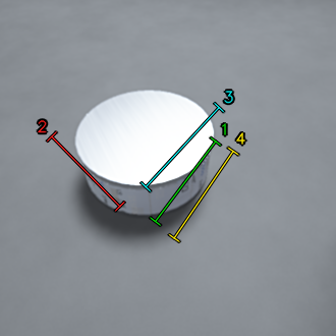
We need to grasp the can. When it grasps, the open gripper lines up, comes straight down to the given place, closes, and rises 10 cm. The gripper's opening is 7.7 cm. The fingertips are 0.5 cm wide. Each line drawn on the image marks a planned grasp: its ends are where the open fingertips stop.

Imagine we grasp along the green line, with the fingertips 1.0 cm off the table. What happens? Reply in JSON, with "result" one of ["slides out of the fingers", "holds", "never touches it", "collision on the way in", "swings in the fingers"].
{"result": "slides out of the fingers"}
